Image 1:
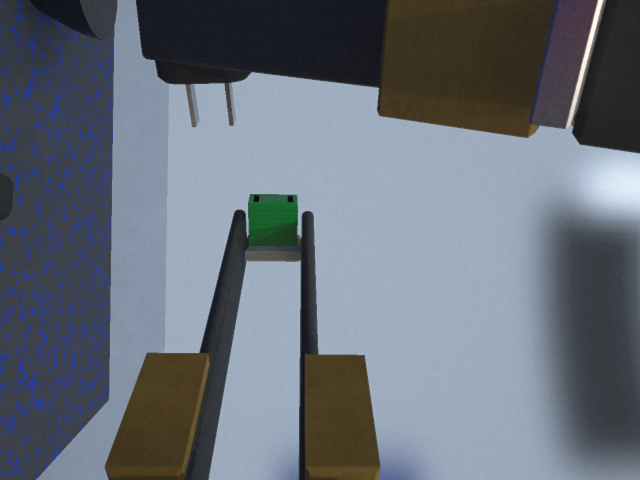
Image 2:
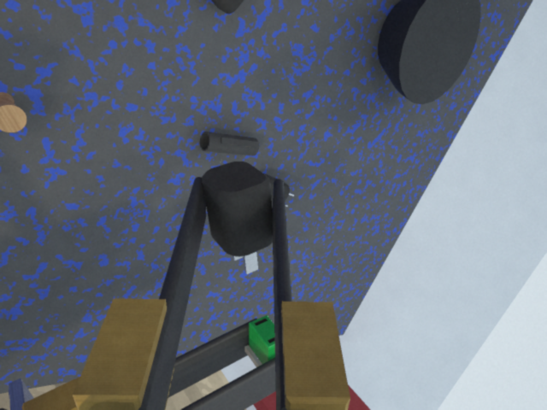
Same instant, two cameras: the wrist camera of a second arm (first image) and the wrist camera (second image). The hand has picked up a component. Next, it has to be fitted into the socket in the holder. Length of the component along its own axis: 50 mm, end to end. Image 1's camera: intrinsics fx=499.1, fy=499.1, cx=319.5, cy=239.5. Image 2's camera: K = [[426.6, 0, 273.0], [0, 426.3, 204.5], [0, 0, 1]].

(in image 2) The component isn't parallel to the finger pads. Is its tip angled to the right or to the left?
Right
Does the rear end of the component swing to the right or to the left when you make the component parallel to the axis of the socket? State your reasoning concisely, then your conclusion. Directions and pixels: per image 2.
Tip at (245, 264)
30 mm back along its center line: (239, 213)
If it were straight, that would be at (245, 213)
The difference has a component of 6.5 px to the left
At about 2.19 px/mm, that's 6.5 / 2.19 = 3.0 mm
Its rear end leans asin(3.0 / 30) = 6° that way, so its tip points to the right
Answer: Right
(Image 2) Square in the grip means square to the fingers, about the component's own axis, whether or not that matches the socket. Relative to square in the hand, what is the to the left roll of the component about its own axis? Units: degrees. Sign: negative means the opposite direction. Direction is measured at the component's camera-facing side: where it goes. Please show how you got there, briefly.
Across its tip, its midline runs from (240, 267) to (251, 262)
Square in the fingers, that would run from (239, 265) to (252, 264)
So it's rolled about 31° to the right
Answer: -31
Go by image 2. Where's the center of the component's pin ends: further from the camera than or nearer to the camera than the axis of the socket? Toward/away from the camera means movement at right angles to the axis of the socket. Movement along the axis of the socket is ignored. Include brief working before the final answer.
Image 2: tip at (245, 264), socket at (267, 330)
Image 1: tip at (214, 124), socket at (273, 198)
Let g be the gap along the axis, d the offset away from image 2's camera, and s the offset to the right in image 2
s ≈ -11.6 mm
In image 2 it looks 30.6 mm out along the axis: 0.67 g + 0.75 d + 0.03 s = 30.6
In image 1 it looks 25.8 mm out along the axis: 0.93 g + 0.2 d + 0.31 s = 25.8
Solving: g = 28.1 mm, d = 16.1 mm
Answer: Further
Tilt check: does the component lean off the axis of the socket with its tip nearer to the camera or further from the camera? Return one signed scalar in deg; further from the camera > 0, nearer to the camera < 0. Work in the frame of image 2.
-1
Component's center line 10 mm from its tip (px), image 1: (210, 95)
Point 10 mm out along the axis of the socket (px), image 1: (273, 173)
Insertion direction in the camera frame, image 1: [-0.04, 0.90, 0.44]
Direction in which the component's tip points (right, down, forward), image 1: [0.02, 0.86, 0.51]
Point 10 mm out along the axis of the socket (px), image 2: (268, 316)
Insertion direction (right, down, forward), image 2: [-0.04, 0.85, 0.53]
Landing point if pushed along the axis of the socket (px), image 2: (245, 305)
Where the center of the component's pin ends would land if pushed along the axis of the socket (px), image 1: (218, 199)
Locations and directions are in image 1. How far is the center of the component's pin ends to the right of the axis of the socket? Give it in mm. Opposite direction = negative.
-20.2
